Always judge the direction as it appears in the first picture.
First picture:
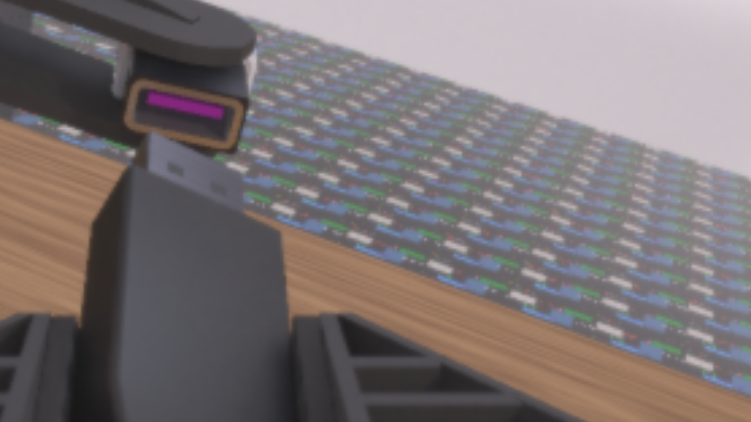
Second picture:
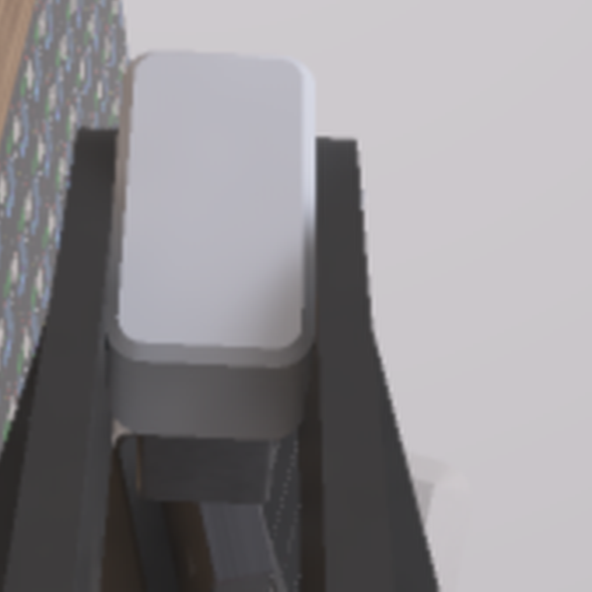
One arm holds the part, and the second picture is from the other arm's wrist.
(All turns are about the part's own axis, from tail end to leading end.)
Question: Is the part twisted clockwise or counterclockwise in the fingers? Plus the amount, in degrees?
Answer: 28° clockwise
